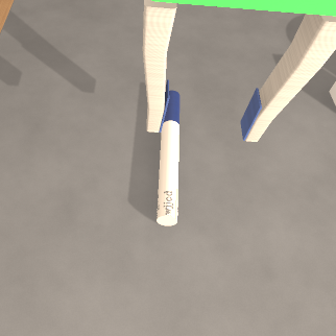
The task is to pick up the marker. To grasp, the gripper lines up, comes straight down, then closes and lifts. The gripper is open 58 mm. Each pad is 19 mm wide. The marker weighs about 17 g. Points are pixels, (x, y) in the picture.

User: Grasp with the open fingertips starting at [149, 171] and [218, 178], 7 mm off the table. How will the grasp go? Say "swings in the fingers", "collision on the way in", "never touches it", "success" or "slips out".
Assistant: success
